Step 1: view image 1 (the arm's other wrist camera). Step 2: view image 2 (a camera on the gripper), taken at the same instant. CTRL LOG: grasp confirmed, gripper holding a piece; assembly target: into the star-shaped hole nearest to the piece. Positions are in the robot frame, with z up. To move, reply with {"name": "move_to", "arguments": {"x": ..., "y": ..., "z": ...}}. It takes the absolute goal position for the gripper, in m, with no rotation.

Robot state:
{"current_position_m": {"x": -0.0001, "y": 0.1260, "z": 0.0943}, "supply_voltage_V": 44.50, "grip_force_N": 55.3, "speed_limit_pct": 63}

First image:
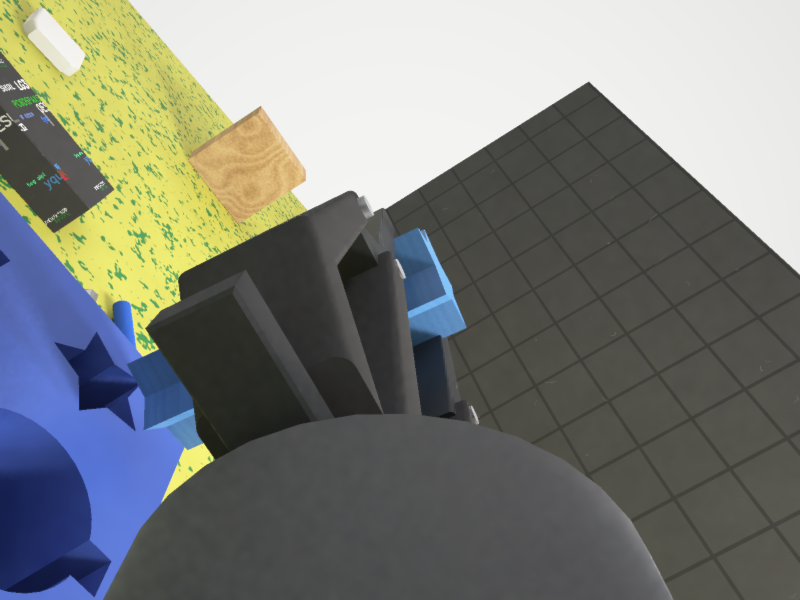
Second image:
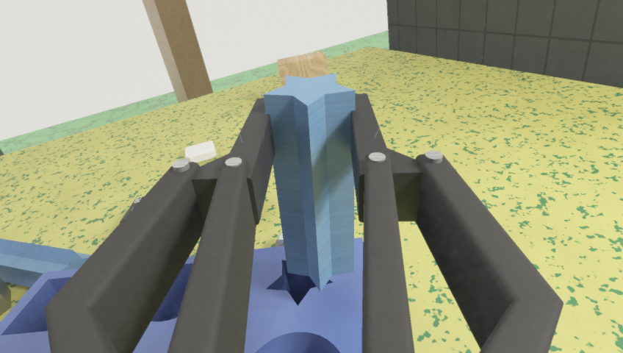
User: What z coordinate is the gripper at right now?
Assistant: 0.0943 m
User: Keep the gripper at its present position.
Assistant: {"name": "move_to", "arguments": {"x": -0.0001, "y": 0.1260, "z": 0.0943}}
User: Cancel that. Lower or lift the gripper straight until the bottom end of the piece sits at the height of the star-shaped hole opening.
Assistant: {"name": "move_to", "arguments": {"x": -0.0001, "y": 0.1260, "z": 0.0797}}
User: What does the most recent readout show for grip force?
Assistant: 55.3 N
